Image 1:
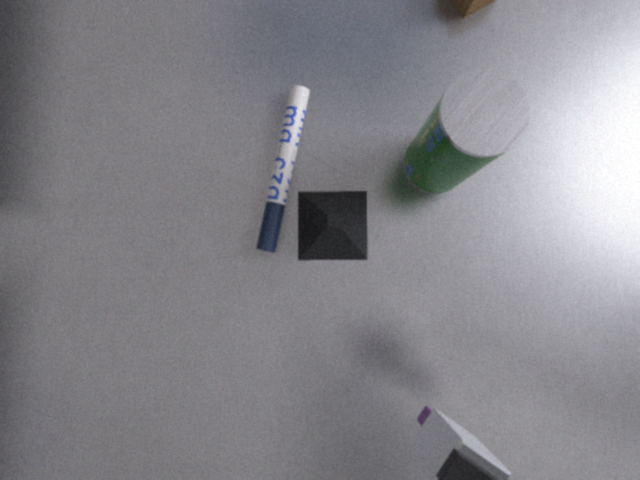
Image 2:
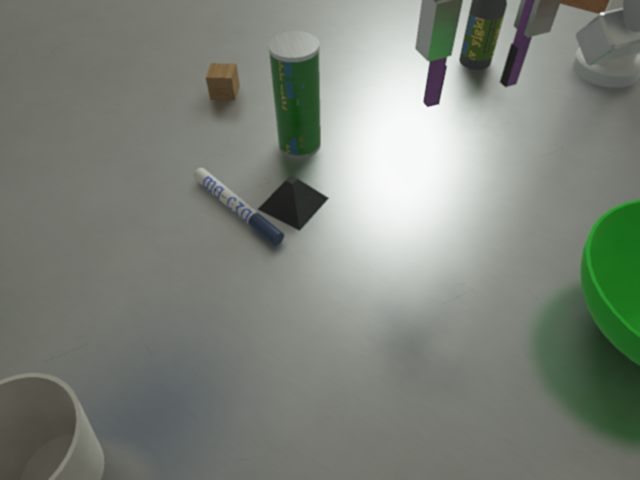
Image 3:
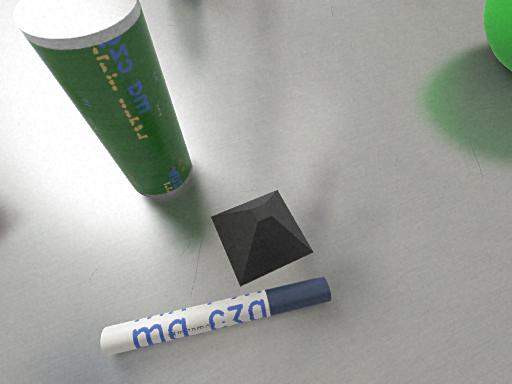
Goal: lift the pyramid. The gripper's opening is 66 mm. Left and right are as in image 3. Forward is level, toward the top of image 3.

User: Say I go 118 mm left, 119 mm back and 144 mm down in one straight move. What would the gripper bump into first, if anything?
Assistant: The pyramid
